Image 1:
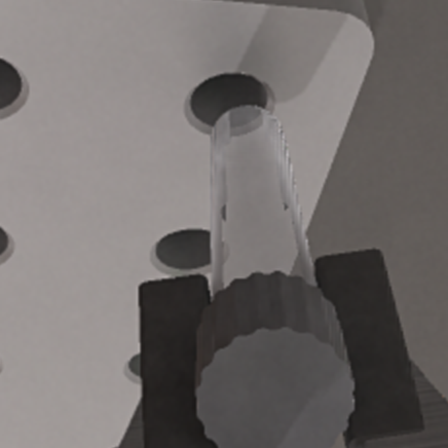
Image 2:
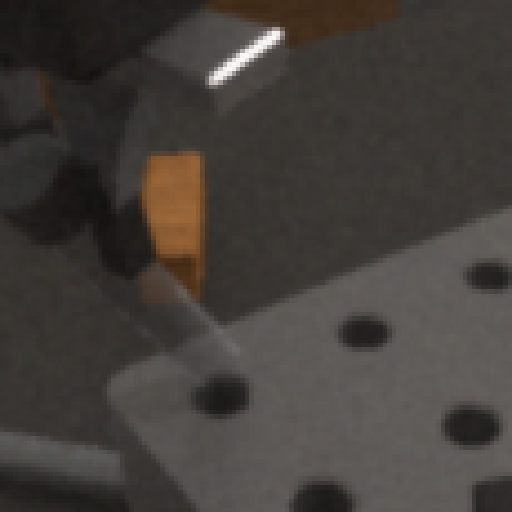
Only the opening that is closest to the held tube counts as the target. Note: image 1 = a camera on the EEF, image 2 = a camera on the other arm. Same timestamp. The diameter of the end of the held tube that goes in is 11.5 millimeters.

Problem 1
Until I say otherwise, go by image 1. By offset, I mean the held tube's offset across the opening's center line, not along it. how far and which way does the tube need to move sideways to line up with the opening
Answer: 2 mm left

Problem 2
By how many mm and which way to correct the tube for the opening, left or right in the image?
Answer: 2 mm left

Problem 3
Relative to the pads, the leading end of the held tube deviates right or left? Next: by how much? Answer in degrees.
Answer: right, 1°

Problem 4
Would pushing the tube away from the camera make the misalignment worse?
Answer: Yes

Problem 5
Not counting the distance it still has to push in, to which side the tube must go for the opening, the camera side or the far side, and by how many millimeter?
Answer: To the camera side, 2 mm.

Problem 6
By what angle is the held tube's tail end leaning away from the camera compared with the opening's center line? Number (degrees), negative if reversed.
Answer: -30

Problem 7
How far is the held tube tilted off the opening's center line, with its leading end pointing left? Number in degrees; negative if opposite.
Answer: -1

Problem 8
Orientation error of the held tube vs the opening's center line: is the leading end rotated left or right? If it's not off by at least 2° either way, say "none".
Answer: none
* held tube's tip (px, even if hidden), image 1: (247, 139)
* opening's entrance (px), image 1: (229, 105)
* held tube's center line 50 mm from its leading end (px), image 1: (261, 269)
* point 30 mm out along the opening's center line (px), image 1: (250, 258)
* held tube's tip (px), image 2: (217, 365)
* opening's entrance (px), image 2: (221, 394)
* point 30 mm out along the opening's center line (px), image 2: (211, 282)
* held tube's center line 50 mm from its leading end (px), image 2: (107, 256)
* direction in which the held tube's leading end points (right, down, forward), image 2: [0.29, 0.35, 0.89]
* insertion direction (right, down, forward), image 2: [-0.01, 0.73, 0.68]
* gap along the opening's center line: 6 mm
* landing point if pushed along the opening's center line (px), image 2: (219, 386)
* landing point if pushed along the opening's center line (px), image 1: (243, 110)

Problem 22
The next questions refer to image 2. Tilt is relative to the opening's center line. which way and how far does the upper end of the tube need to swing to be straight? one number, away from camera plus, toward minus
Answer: +23°

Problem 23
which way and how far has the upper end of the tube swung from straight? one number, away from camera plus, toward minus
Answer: -23°
